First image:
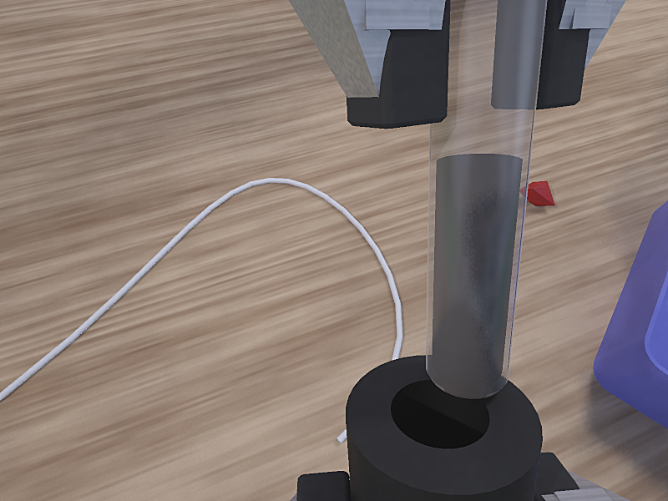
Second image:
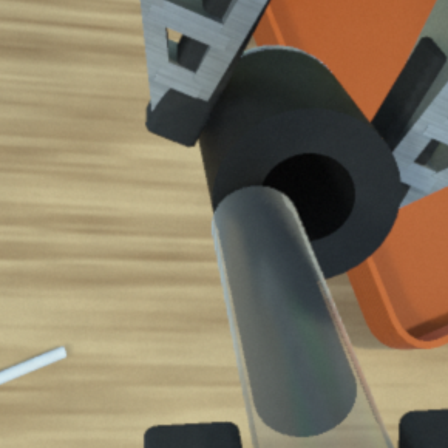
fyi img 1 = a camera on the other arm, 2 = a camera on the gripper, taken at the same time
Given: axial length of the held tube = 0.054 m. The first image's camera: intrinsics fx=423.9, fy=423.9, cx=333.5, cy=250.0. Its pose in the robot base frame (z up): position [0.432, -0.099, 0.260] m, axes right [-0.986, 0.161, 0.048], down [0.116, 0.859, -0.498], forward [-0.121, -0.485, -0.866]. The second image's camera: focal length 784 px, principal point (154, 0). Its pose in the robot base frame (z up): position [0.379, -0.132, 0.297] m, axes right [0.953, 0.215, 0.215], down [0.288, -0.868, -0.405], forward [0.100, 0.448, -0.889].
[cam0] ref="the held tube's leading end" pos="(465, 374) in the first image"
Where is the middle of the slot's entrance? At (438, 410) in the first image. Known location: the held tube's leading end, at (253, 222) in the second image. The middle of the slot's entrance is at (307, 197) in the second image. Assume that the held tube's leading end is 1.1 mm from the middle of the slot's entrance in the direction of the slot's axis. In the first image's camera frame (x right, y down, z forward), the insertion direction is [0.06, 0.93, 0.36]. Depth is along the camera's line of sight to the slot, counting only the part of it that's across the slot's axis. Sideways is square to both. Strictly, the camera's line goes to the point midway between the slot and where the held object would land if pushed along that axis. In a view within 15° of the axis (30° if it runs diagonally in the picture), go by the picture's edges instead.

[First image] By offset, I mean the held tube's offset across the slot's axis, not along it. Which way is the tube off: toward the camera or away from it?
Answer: Away from the camera, 6.6 mm.

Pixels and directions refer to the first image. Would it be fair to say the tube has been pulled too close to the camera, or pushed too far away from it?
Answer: pushed
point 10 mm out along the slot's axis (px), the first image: (441, 344)
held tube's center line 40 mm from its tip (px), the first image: (483, 61)
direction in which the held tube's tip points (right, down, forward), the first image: [0.06, 0.93, 0.36]
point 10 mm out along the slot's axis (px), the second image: (326, 240)
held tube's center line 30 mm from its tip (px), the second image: (305, 395)
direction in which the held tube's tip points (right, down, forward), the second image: [-0.03, -0.24, 0.97]
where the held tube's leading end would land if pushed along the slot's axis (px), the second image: (252, 217)
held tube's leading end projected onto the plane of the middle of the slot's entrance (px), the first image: (465, 381)

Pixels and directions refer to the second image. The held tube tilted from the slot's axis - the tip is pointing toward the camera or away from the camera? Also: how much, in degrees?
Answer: 0.0°

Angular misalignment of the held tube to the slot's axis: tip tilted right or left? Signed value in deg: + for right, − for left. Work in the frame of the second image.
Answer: 0.0
